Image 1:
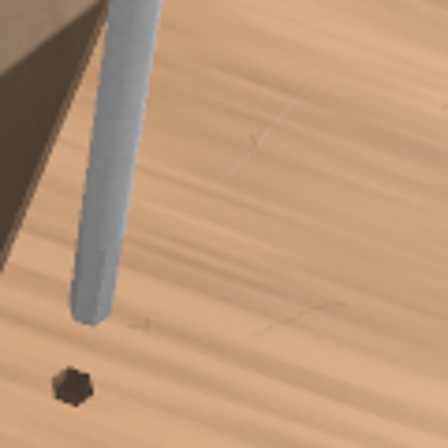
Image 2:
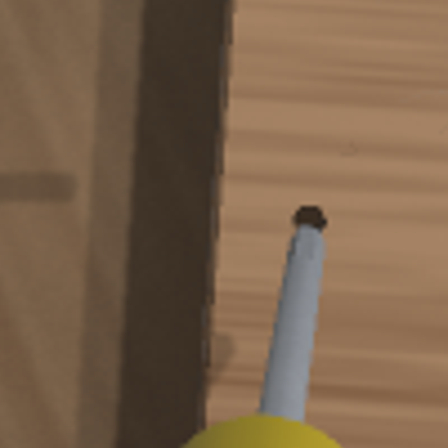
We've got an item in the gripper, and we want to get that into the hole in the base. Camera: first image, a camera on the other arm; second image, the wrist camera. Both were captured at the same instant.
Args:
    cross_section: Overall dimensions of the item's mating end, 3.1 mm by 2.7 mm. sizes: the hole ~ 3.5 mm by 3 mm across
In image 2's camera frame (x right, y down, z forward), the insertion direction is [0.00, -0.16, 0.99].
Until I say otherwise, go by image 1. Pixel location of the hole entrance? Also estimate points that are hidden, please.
[72, 386]
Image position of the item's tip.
[89, 310]
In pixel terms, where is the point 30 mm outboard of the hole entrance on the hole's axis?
[140, 164]
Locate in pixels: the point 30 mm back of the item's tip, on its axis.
[129, 45]
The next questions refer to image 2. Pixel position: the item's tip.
[307, 241]
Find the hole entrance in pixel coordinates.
[308, 222]
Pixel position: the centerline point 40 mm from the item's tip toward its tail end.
[282, 404]
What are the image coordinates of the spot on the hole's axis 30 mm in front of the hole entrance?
[322, 337]
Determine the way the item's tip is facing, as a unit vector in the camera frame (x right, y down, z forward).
[0.08, -0.13, 0.99]
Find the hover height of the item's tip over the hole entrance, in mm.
9.3 mm
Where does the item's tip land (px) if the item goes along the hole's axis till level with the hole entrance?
[304, 210]
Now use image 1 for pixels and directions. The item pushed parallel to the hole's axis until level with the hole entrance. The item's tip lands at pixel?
[70, 372]
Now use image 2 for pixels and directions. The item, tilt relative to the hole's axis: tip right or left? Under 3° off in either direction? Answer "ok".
Right
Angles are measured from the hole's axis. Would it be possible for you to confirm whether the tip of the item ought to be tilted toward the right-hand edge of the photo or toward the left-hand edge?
It ought to be tilted toward the left-hand edge.
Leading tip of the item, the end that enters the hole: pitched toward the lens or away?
Away
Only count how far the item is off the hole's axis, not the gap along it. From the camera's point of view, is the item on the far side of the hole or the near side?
The near side
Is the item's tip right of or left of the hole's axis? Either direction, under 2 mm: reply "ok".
ok
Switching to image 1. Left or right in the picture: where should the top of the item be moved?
Right
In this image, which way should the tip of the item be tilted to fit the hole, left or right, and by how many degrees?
Left, 5 degrees
